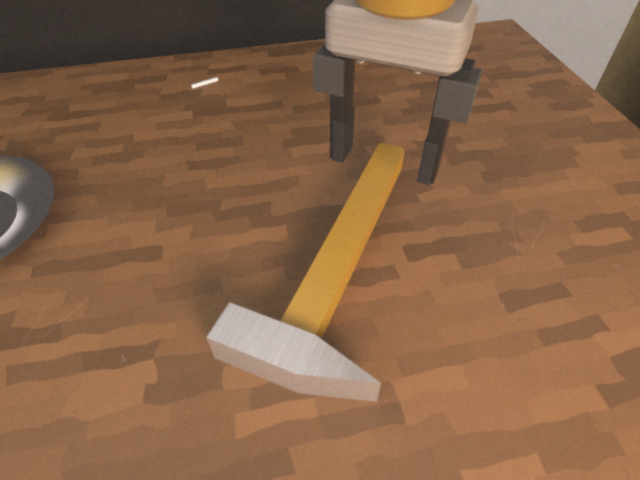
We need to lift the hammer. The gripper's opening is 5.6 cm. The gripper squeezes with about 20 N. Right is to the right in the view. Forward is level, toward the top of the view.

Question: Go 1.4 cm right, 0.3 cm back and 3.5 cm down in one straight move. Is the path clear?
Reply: No
